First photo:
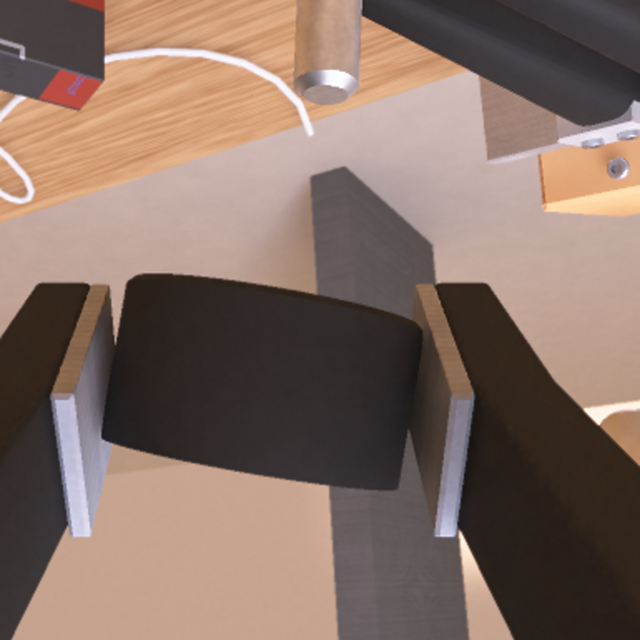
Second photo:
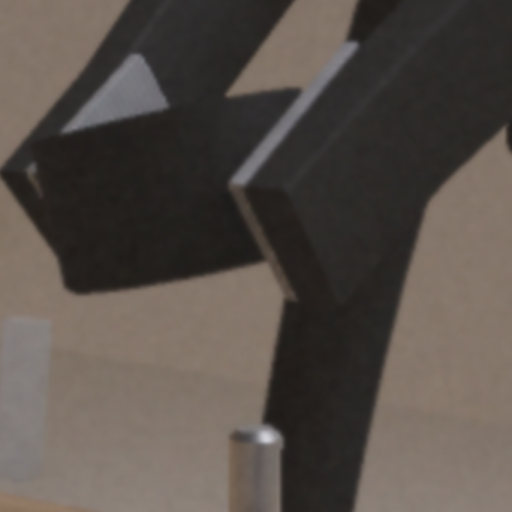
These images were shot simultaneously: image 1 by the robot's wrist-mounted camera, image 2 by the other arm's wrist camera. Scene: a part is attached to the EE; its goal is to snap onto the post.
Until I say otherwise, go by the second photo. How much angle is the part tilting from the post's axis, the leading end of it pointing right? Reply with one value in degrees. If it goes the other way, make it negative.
10.1

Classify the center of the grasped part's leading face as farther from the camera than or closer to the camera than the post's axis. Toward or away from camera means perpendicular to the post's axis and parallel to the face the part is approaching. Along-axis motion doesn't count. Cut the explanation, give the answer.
Closer

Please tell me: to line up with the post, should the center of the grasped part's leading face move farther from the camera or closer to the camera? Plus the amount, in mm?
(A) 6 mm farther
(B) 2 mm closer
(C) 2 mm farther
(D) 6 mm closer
C
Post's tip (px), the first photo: [325, 95]
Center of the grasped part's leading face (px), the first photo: [276, 303]
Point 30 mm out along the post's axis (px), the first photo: [315, 353]
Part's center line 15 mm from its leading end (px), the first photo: [254, 428]
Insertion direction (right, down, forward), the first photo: [0.05, -0.99, 0.14]
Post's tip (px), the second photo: [254, 428]
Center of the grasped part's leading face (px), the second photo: [194, 266]
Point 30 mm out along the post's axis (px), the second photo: [254, 210]
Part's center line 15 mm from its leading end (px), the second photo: [171, 149]
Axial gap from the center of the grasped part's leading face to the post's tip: 23 mm
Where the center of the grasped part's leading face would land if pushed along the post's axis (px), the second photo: [197, 432]
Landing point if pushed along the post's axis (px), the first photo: [284, 119]

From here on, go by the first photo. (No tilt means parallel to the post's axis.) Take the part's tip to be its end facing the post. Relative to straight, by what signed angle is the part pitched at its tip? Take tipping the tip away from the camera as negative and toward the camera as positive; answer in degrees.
+6.9°

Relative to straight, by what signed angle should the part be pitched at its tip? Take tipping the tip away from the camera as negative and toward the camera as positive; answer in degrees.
-6.9°

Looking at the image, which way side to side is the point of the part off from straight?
Right
